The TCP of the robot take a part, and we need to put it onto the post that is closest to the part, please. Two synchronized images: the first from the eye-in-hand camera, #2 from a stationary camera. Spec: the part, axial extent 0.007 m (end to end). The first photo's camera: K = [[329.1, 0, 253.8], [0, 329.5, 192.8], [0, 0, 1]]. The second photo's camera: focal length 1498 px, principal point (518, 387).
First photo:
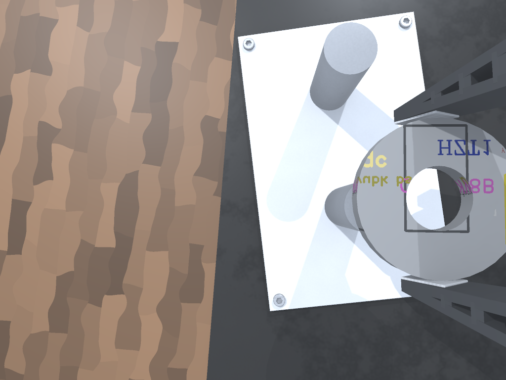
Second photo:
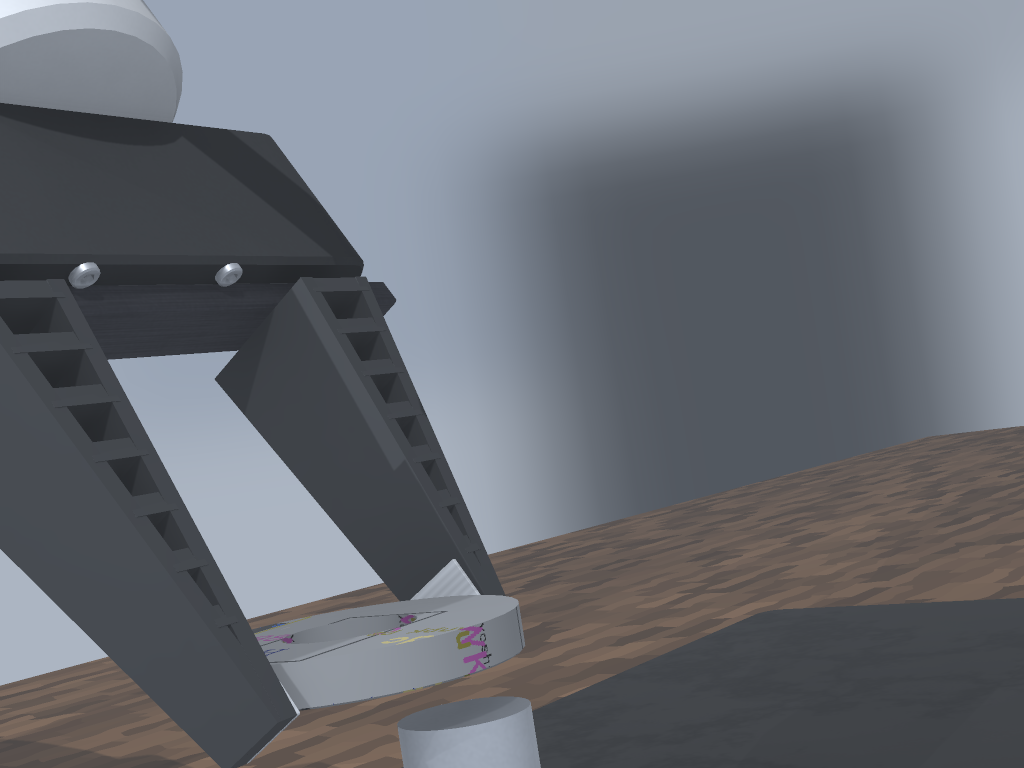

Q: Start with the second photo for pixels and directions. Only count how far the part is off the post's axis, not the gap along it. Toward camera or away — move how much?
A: 9.1 mm toward the camera.
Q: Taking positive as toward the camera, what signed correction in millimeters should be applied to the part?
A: +9.1 mm
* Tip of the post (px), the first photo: (371, 206)
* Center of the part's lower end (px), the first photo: (429, 198)
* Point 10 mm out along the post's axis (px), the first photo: (380, 206)
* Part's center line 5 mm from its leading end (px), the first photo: (436, 198)
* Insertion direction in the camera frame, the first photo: [0.05, 0.04, 1.00]
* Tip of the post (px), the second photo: (464, 713)
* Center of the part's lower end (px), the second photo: (356, 672)
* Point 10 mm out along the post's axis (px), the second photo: (454, 648)
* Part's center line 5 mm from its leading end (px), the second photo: (351, 640)
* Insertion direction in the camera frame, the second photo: [0.15, 0.99, -0.01]
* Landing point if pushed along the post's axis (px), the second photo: (363, 719)
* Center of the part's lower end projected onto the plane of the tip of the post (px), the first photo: (419, 199)
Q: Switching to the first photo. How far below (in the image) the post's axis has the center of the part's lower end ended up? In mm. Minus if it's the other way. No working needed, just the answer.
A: -1.8
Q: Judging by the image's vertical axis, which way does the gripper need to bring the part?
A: Down
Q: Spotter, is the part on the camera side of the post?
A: No
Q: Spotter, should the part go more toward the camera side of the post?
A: Yes
